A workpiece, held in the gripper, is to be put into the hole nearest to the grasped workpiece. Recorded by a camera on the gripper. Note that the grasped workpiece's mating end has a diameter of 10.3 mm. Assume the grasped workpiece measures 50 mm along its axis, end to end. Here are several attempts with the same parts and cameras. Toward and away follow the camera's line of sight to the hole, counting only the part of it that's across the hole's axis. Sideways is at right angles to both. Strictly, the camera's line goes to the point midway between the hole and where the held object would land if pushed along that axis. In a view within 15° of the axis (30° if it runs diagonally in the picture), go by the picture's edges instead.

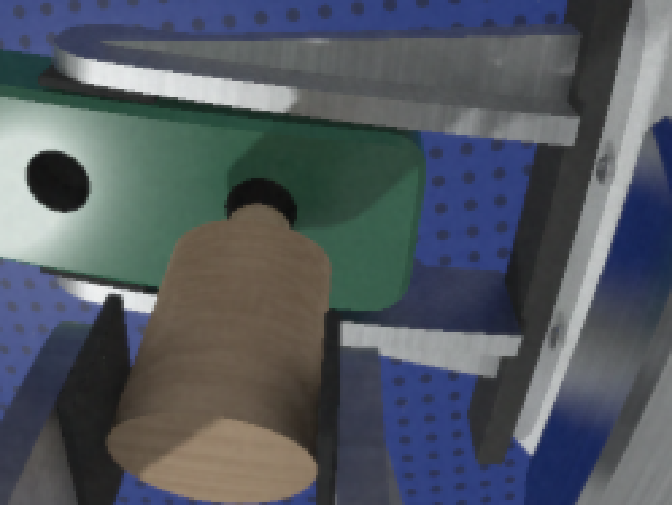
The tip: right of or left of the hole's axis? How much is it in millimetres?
0 mm

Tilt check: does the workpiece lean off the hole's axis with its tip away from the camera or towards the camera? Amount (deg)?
0°

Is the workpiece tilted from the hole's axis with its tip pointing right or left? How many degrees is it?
0°

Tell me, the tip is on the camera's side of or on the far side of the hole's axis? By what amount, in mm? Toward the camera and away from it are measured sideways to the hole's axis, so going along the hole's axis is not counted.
2 mm to the far side

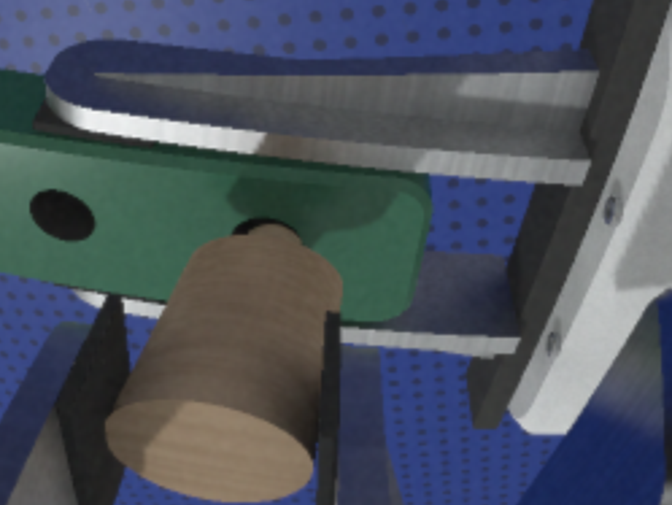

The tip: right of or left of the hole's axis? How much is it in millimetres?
1 mm right

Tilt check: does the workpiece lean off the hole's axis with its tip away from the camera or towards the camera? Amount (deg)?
18° away

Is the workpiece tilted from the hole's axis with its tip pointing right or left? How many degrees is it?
5° right

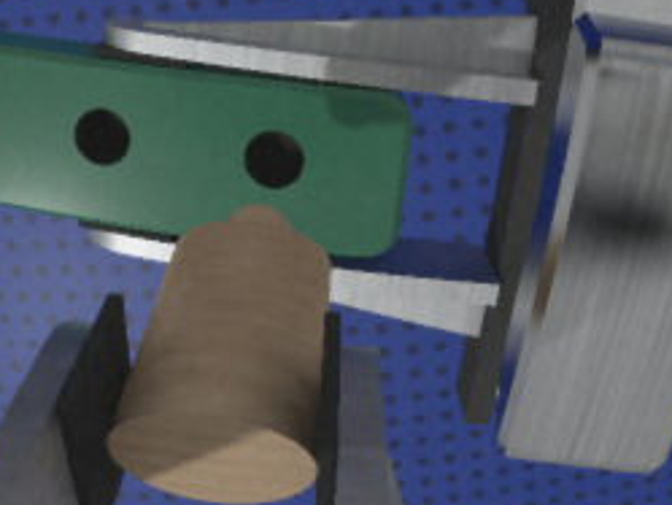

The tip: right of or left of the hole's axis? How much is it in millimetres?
1 mm right

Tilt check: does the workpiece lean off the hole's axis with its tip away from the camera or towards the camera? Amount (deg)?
9° towards

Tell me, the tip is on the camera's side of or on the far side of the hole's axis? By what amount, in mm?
3 mm to the far side

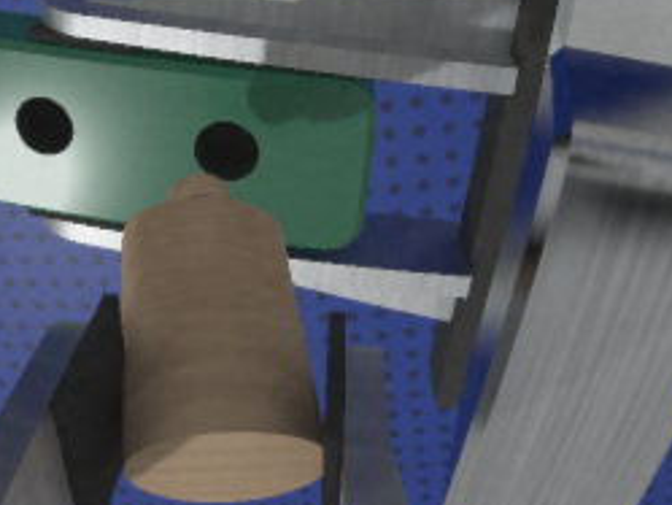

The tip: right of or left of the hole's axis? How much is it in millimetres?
2 mm left

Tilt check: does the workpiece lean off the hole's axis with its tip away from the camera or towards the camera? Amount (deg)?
4° towards

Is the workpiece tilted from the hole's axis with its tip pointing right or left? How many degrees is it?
15° left

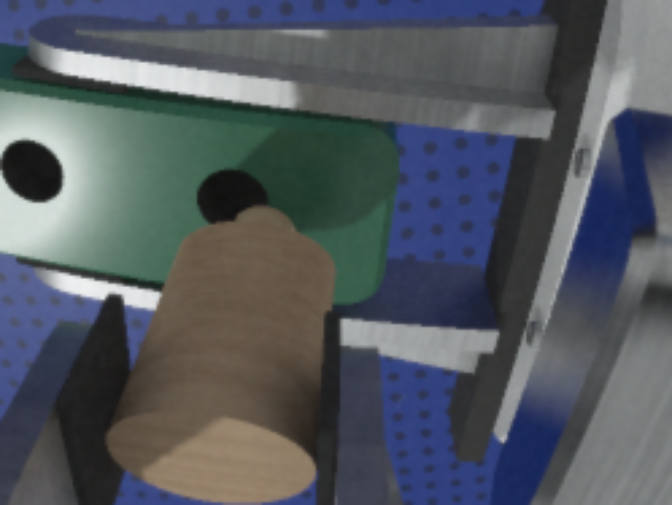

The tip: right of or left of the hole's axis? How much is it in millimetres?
6 mm right

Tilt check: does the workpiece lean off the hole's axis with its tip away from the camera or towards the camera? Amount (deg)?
0°

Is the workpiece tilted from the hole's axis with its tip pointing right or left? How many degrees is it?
1° right

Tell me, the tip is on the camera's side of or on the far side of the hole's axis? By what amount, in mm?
3 mm to the far side
